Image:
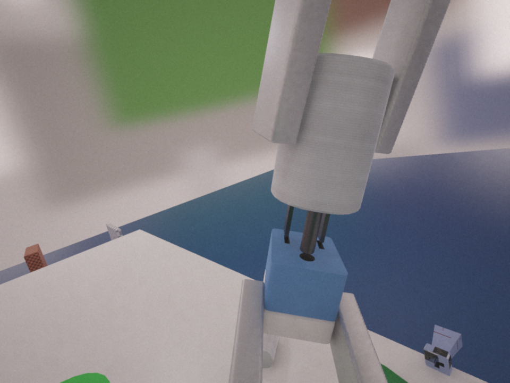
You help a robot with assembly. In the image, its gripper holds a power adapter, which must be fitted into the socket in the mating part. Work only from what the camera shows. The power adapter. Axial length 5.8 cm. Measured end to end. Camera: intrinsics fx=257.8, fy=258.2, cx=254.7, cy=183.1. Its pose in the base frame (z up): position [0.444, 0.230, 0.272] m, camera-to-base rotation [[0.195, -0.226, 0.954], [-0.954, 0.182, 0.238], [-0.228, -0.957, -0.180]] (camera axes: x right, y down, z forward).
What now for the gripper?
Move the power adapter 0.6 mm right and 1.7 mm farther from the camera. Then push it straight in.

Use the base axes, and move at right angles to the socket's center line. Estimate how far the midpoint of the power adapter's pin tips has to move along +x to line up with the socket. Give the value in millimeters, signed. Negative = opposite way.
1.6

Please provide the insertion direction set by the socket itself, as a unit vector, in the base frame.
[0.00, 0.37, -0.93]

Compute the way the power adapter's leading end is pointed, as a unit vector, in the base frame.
[0.00, 0.37, -0.93]
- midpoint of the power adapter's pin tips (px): (304, 243)
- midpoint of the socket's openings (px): (305, 248)
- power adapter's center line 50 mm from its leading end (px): (335, 93)
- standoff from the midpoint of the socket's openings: 2.9 mm
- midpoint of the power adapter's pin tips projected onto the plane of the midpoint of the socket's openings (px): (303, 250)
